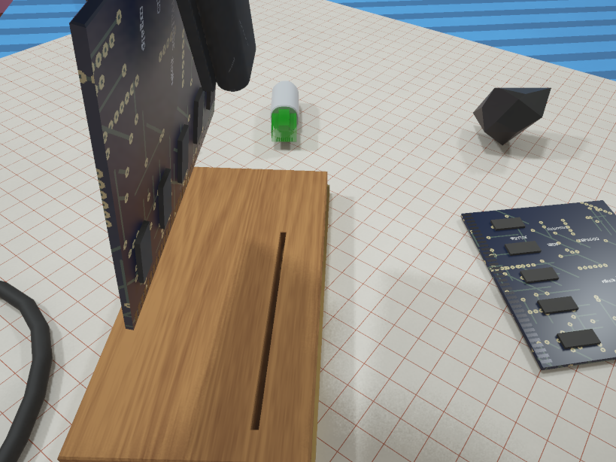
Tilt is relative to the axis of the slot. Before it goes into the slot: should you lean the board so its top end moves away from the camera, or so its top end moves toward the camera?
away

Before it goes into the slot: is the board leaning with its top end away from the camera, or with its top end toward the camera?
toward

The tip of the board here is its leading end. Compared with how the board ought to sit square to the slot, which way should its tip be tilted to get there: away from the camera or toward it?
Toward it

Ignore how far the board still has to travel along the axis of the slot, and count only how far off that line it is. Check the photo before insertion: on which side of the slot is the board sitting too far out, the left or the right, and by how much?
The left, 18.6 mm

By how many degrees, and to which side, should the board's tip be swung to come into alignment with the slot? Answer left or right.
11 degrees, right

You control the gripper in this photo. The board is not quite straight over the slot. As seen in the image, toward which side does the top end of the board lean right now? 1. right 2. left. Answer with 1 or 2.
1

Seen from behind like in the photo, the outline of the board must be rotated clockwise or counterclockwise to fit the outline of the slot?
counterclockwise

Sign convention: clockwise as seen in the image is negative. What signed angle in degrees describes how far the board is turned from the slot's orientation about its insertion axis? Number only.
-2

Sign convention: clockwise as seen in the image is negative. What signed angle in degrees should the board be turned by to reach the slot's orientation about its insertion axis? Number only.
2

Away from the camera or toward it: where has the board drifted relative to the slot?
Away from it
